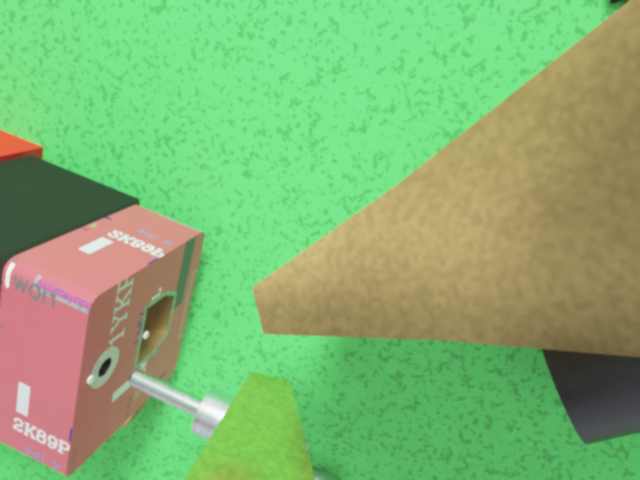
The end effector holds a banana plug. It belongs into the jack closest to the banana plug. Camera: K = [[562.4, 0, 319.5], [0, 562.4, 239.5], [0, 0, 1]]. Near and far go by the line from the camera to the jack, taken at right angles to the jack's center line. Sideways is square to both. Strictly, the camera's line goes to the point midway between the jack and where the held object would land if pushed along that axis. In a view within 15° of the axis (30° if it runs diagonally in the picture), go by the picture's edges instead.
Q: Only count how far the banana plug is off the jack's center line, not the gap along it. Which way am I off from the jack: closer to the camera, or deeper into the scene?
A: Closer to the camera.

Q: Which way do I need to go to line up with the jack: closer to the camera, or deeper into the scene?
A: Deeper into the scene.

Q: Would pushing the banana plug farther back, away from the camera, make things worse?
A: No

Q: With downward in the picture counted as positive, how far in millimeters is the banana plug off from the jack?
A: -0.8 mm

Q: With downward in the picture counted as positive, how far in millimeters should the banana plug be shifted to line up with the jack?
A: +0.8 mm
